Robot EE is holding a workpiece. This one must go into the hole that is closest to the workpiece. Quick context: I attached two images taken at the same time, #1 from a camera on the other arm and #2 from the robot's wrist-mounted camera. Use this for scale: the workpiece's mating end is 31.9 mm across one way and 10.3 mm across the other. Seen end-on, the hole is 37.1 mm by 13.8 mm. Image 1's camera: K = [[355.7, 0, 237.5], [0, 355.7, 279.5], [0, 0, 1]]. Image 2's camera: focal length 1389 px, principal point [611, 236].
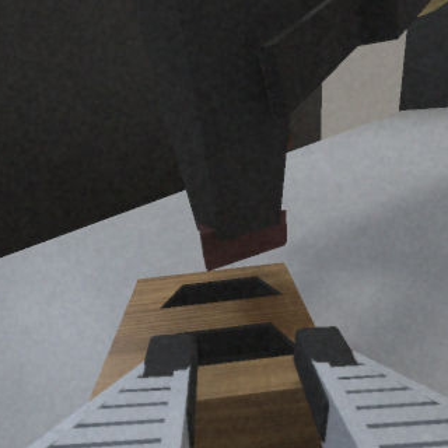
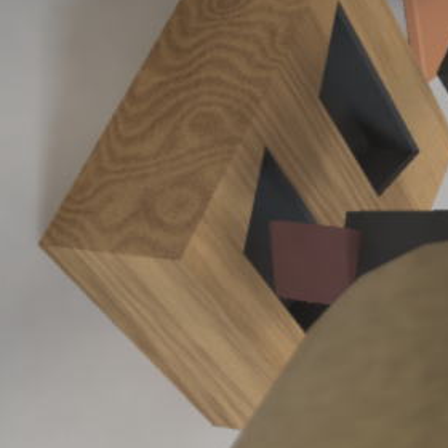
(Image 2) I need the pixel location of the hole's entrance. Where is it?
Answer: [299, 261]

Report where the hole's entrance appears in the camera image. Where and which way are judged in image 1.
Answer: [220, 290]

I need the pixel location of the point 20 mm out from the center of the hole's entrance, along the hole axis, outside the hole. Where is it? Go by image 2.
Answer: [412, 273]

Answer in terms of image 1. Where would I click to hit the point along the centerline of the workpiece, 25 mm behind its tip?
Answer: [233, 178]

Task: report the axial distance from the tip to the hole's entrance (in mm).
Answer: 10.1 mm

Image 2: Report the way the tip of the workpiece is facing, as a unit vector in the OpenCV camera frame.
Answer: [-0.94, -0.09, 0.33]

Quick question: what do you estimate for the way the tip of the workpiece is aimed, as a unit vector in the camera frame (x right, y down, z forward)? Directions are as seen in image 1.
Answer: [0.09, 0.89, 0.44]

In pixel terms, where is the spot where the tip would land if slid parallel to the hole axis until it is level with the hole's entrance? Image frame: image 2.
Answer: [263, 261]

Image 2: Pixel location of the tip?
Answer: [321, 267]

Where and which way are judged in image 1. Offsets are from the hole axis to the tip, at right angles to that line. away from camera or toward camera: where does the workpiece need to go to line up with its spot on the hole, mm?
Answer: toward camera, 5.7 mm

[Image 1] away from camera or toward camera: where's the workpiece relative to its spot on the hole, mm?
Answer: away from camera, 5.7 mm

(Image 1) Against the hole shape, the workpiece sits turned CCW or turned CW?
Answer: CCW

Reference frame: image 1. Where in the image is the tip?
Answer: [240, 253]

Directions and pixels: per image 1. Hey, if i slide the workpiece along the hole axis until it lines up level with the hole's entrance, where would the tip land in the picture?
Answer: [243, 280]

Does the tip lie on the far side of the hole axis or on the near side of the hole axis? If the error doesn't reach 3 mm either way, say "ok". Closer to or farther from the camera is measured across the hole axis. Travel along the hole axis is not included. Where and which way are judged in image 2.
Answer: near side

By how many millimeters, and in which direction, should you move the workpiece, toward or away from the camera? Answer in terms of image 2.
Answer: 9.9 mm away from the camera
